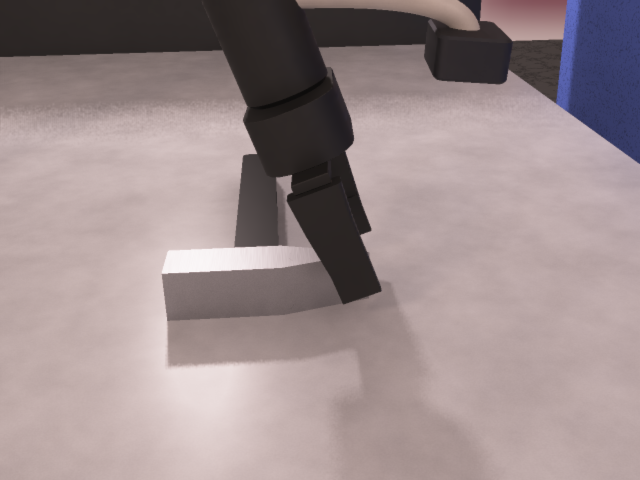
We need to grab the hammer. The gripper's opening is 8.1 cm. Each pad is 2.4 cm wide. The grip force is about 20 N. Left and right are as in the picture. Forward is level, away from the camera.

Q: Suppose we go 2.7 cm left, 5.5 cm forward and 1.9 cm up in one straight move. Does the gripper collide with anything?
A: Yes.
